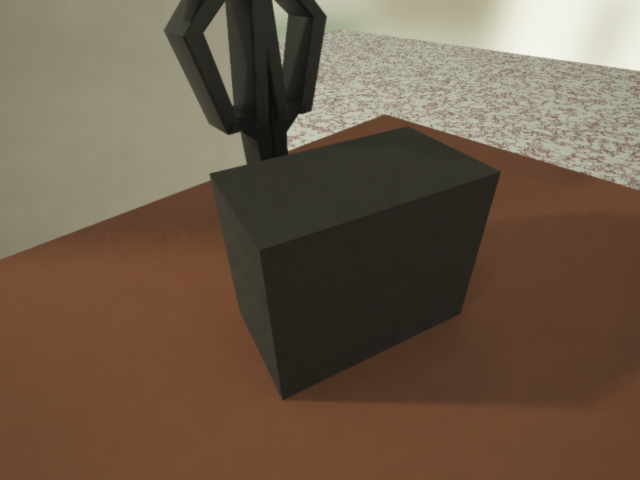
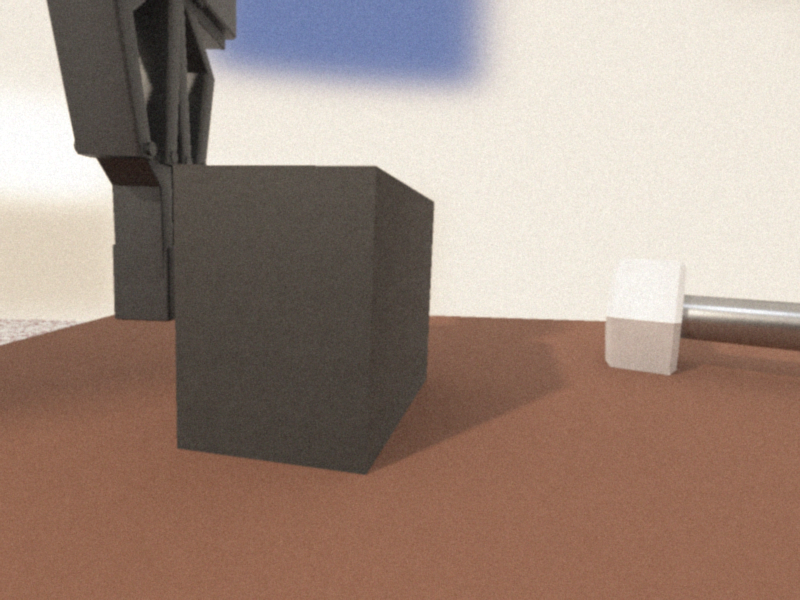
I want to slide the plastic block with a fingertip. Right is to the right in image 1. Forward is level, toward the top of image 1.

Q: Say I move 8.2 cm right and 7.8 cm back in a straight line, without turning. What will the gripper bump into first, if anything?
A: The plastic block
